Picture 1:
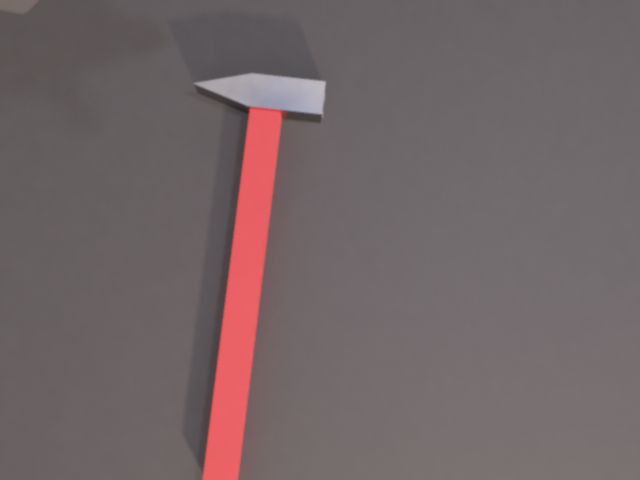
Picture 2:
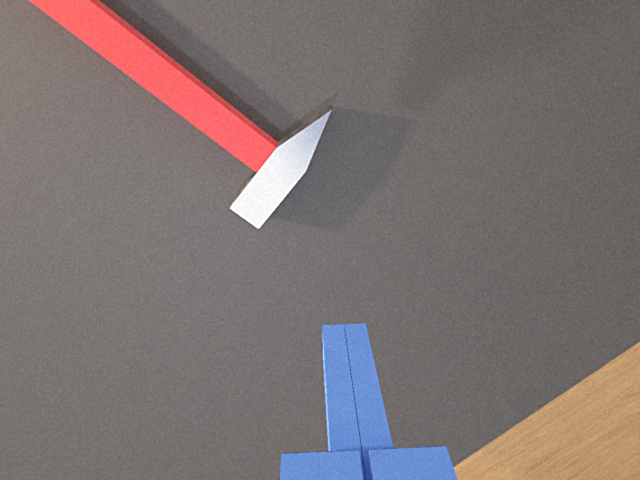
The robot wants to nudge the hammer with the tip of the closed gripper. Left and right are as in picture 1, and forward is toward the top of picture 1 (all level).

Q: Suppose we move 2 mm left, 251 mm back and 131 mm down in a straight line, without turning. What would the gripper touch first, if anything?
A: Nothing
